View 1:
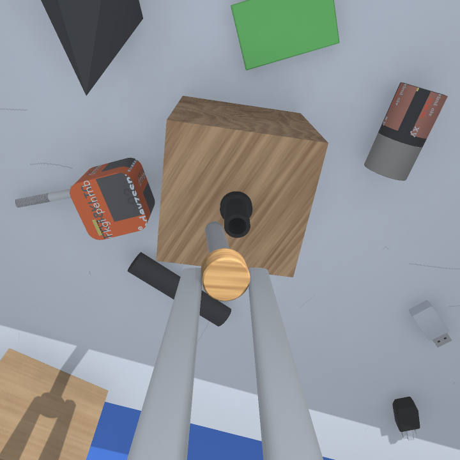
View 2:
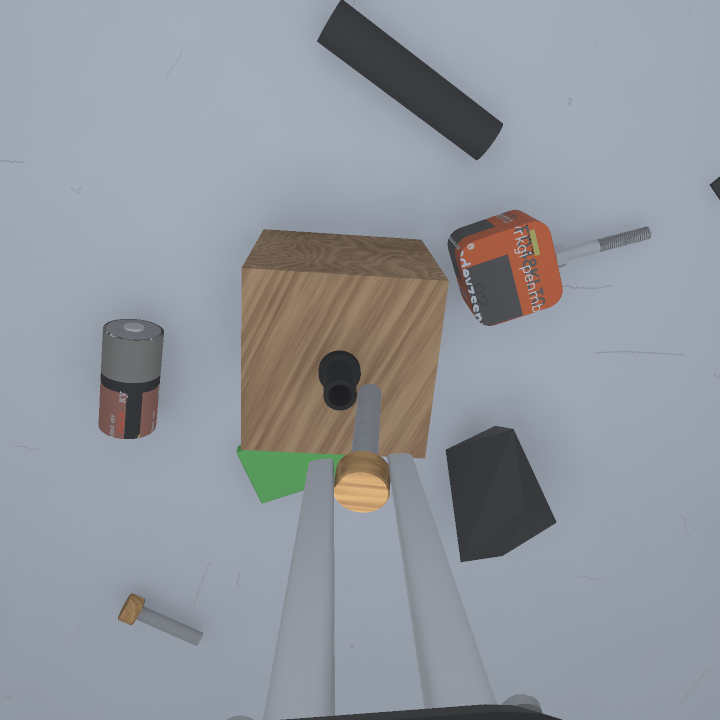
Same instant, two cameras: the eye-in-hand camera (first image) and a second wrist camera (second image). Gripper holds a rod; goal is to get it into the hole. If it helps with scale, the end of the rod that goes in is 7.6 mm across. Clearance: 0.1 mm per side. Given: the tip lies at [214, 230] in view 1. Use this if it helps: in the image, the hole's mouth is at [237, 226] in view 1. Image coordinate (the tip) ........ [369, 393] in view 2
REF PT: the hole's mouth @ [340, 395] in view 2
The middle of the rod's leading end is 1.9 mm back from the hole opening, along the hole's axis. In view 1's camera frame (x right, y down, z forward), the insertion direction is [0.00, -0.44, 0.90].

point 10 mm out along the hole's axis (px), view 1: [237, 237]
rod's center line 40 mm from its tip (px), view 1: [224, 270]
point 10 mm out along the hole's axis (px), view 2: [340, 409]
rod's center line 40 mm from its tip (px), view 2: [362, 475]
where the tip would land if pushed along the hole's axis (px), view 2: [369, 391]
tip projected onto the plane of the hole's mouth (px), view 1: [214, 227]
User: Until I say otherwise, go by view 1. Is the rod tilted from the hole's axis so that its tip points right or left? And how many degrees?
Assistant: left, 6°
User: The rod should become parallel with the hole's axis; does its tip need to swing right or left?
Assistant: right
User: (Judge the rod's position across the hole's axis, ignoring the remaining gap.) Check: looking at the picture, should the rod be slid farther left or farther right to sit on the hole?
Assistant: Farther right
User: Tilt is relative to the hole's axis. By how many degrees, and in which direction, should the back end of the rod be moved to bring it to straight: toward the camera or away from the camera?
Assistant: 7°, away from the camera
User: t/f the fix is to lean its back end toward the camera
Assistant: false
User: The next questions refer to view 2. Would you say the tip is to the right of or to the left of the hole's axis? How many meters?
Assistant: right, 0.010 m
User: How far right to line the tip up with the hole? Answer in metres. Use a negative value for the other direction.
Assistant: -0.010
